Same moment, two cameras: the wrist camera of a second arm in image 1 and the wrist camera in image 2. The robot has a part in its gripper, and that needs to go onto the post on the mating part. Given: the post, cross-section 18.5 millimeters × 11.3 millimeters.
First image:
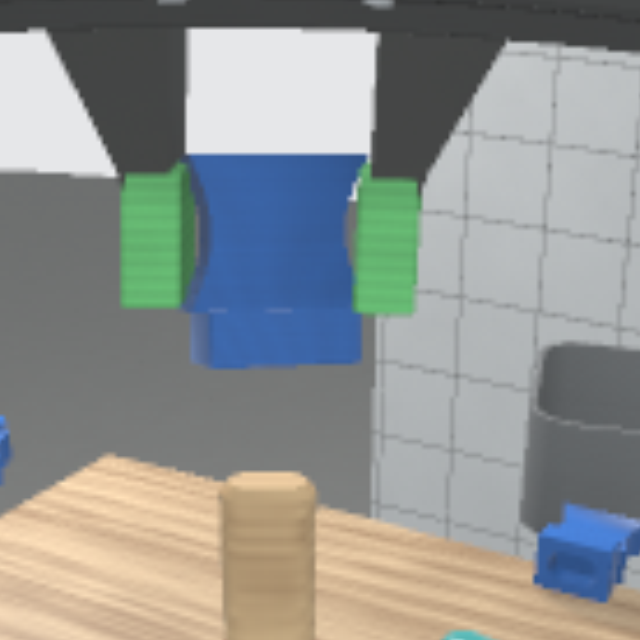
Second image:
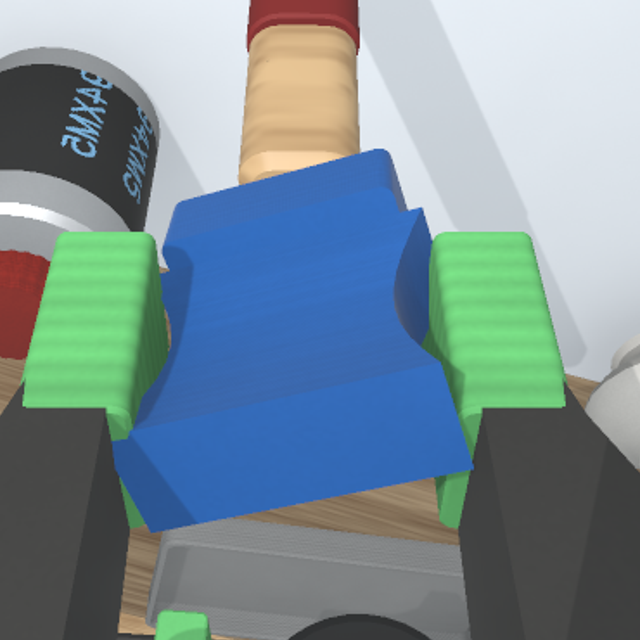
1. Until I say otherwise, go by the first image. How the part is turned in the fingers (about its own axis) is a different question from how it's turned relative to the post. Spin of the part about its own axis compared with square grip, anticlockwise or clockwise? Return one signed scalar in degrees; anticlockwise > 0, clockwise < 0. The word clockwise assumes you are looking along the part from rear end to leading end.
18.1

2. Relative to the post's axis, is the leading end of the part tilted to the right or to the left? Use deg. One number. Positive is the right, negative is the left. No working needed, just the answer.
0.7

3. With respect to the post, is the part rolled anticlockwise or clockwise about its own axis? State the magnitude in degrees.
Anticlockwise, 18.6 degrees

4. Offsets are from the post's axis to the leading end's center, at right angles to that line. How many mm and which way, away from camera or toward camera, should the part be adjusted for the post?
9 mm toward the camera.

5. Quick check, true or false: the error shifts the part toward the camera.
False

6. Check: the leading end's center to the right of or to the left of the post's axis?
Right

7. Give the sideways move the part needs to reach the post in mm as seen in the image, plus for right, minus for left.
-1 mm

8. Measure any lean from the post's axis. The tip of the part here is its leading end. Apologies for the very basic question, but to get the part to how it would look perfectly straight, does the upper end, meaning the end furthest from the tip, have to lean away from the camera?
No

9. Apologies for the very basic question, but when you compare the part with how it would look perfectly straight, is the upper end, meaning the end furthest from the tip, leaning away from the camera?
Yes
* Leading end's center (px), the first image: (273, 362)
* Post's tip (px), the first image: (267, 480)
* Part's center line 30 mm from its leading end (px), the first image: (271, 201)
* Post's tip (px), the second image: (299, 189)
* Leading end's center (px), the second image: (303, 244)
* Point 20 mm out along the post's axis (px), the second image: (296, 290)
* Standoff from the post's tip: 20 mm
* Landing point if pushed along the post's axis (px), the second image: (305, 142)
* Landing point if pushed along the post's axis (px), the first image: (274, 460)

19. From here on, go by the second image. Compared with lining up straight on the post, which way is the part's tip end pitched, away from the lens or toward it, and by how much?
Away from the lens, 14.3°

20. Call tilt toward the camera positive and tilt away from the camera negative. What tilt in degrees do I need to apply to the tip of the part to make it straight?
+14.3°

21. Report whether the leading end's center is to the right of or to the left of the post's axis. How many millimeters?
Right, 1 mm

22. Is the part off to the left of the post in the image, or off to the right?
It's off to the right.
